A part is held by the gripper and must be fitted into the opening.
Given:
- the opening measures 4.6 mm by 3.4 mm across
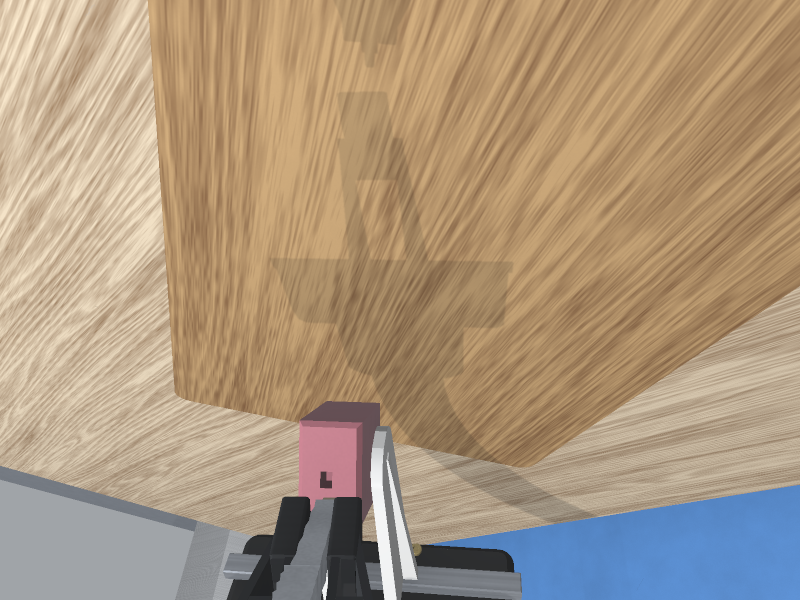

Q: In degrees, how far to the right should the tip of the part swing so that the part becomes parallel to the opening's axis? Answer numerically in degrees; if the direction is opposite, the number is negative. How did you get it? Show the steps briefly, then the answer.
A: Tip at [330, 504]
30 mm back along its center line: [313, 559]
If it were straight, that would be at [293, 558]
The difference has a component of 19.7 px to the right
At about 5.0 px/mm, that's 19.7 / 5.0 = 3.9 mm
Its rear end leans asin(3.9 / 30) = 7° that way, so its tip points to the left
=> 7
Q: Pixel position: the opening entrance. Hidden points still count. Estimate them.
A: [326, 479]
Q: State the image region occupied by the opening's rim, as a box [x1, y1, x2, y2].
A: [320, 471, 332, 488]
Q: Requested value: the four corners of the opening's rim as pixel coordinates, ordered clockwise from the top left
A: [320, 471], [332, 471], [332, 488], [320, 488]
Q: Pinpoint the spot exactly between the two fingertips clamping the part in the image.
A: [323, 517]
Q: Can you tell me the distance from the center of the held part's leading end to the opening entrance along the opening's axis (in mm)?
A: 18.7 mm
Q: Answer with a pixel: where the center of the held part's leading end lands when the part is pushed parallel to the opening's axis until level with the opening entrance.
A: [346, 481]
